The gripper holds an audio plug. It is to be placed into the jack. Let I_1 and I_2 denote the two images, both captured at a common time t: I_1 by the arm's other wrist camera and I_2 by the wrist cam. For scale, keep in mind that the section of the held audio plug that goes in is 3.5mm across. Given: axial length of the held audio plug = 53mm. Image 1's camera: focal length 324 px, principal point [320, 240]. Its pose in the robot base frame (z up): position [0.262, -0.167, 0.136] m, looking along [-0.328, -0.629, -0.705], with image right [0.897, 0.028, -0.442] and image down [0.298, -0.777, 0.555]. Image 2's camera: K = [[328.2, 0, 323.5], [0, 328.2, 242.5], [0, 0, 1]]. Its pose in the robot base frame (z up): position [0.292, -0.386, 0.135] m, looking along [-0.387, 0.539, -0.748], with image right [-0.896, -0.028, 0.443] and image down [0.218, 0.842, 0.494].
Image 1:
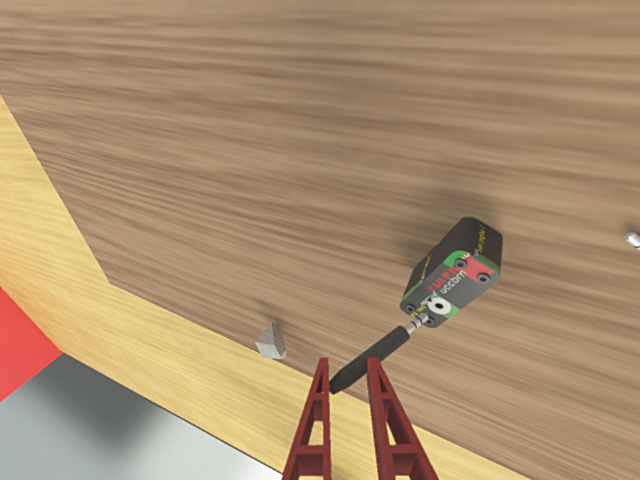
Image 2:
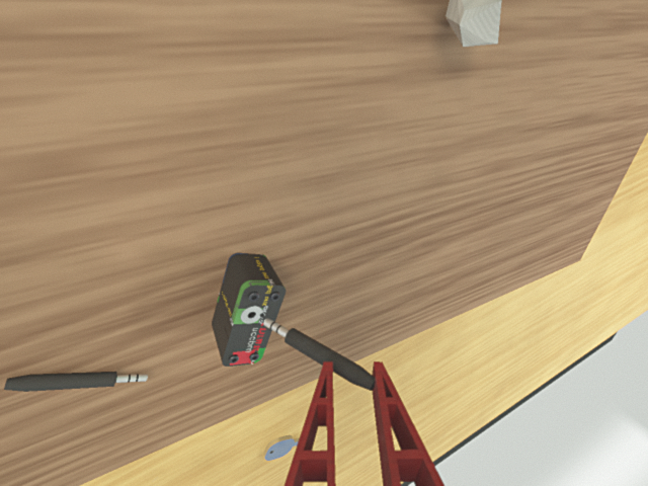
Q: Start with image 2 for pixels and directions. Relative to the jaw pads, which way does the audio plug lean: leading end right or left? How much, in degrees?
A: left, 53°

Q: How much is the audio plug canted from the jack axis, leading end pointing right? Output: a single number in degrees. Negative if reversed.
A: -27
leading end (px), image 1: [425, 315]
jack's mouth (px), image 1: [439, 305]
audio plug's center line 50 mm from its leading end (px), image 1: [336, 384]
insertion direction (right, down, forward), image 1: [0.44, -0.55, 0.70]
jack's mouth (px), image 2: [251, 314]
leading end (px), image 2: [265, 321]
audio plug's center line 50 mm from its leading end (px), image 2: [366, 380]
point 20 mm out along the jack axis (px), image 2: [265, 347]
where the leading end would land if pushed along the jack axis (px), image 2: [260, 310]
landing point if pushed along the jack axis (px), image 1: [429, 304]
